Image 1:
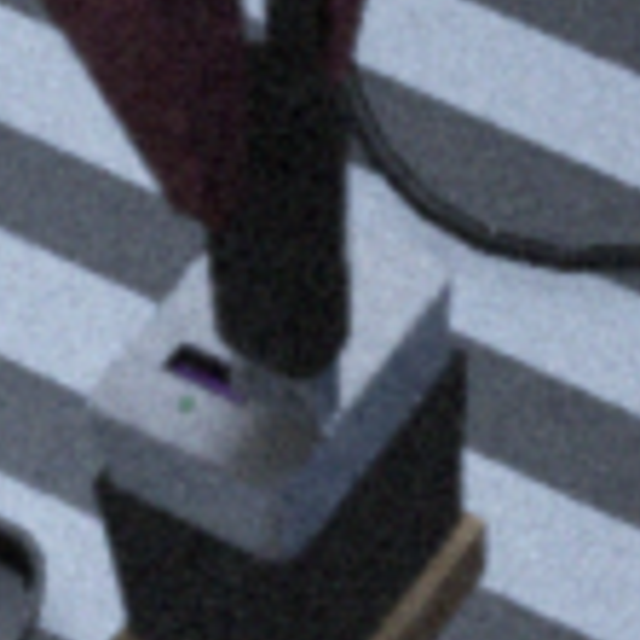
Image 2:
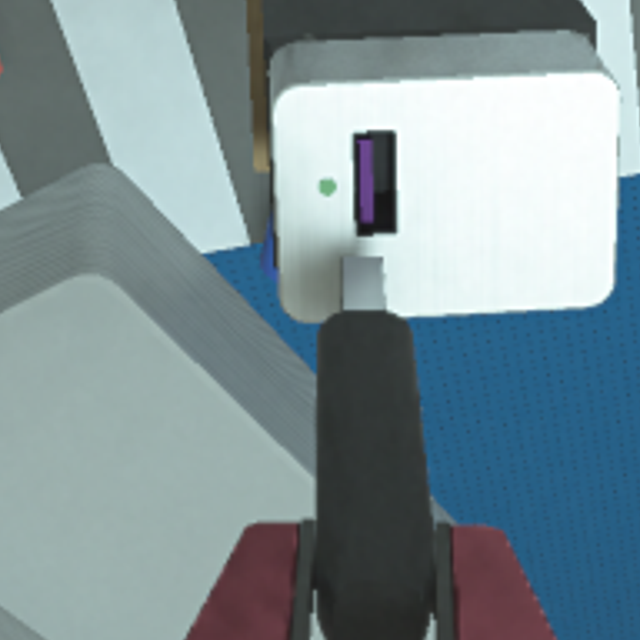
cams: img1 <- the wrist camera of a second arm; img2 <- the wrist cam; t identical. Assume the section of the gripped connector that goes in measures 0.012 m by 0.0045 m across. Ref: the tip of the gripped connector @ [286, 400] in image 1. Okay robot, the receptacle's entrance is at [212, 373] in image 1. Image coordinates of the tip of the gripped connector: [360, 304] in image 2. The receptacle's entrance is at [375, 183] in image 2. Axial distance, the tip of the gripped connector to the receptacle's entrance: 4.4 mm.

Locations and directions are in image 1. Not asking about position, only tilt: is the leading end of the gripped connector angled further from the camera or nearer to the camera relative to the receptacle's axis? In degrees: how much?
Further, 4 degrees

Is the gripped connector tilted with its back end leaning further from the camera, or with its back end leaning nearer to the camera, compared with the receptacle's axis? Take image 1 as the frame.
Nearer
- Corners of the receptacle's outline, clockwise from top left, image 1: [181, 340], [268, 378], [244, 407], [158, 368]

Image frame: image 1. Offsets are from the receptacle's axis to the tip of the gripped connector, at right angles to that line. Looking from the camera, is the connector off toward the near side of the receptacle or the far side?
Near side

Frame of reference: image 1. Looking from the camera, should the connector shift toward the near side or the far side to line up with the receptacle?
Far side
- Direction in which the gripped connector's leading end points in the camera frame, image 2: [-0.04, -0.38, 0.92]
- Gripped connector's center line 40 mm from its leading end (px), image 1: [270, 147]
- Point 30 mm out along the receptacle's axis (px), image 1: [184, 182]
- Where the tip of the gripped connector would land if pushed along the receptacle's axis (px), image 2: [358, 285]
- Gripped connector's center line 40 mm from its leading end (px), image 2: [373, 556]
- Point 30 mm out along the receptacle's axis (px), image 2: [400, 315]
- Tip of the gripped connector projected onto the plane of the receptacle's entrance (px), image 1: [288, 425]

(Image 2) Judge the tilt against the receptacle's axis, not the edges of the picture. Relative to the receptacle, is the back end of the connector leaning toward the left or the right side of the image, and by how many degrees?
Toward the left side, 3 degrees
